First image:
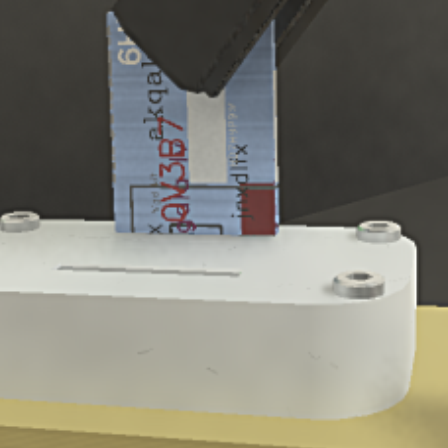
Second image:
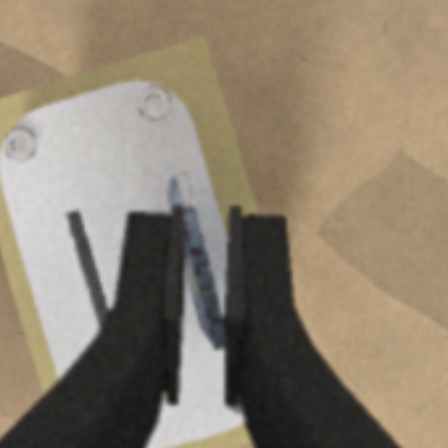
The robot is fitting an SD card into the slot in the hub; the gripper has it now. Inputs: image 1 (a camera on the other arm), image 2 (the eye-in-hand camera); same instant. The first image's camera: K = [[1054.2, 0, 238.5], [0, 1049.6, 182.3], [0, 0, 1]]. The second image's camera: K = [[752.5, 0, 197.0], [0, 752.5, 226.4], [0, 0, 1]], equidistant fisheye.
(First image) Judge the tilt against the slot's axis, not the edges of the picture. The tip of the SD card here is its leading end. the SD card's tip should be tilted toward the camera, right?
no
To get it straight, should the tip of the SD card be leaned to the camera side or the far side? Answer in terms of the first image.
Lean it 5° to the far side.
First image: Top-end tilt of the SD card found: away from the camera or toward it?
The top end is tilted 5° away from the camera.
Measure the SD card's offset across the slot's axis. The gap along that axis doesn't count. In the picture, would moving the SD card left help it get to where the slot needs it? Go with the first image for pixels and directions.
Yes
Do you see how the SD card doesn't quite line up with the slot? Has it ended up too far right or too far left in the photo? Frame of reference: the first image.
It's ended up too far right.
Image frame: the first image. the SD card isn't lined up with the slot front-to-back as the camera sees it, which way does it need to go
forward, toward the camera
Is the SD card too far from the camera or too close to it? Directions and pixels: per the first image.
Too far from the camera, by 16.1 mm.
